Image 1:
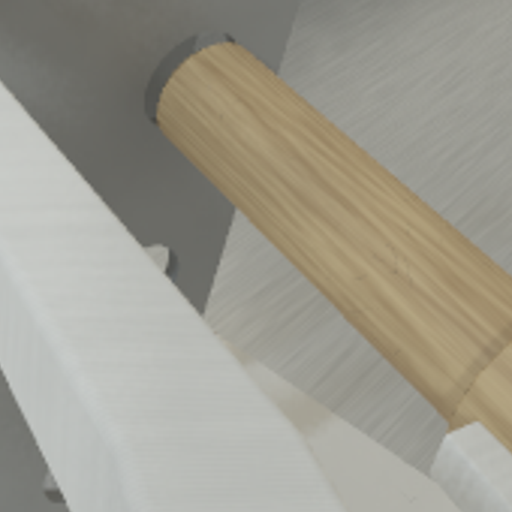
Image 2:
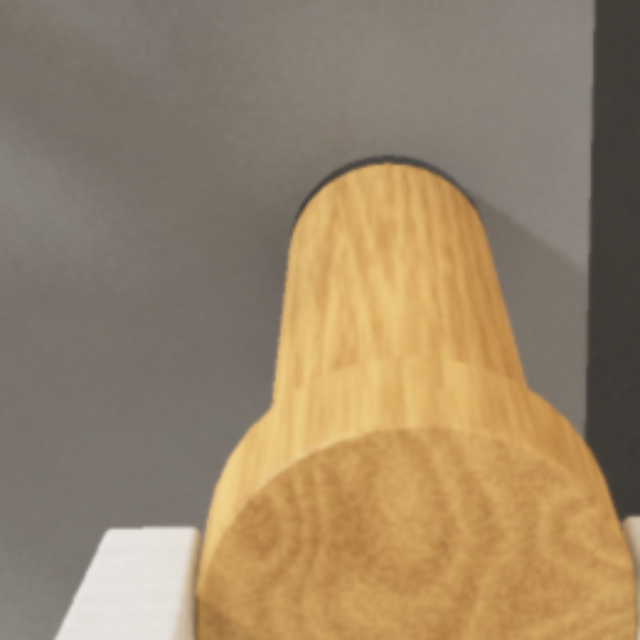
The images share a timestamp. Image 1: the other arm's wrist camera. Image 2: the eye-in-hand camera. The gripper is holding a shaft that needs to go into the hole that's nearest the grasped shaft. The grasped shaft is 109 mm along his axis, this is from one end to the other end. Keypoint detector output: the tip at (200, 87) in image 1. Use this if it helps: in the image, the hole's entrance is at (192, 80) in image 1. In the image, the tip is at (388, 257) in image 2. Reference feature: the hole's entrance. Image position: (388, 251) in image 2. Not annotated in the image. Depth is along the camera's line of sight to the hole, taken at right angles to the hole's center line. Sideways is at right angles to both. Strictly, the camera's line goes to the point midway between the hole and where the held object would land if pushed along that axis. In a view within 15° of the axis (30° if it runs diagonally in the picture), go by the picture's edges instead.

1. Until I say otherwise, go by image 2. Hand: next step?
It's lined up and straight, so guide it straight in.
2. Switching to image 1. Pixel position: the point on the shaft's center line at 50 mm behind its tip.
(350, 227)
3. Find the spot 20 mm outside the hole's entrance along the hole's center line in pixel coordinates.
(246, 131)
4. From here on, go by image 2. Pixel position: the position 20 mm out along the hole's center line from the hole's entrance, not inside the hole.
(391, 294)
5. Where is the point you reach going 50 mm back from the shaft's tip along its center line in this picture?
(398, 381)
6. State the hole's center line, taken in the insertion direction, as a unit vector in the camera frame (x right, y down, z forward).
[-0.03, -0.31, 0.95]
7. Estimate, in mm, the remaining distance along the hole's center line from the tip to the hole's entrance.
3 mm
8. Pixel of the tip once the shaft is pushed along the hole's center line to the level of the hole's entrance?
(388, 251)
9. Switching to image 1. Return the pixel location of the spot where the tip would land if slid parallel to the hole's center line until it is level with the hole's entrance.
(192, 80)
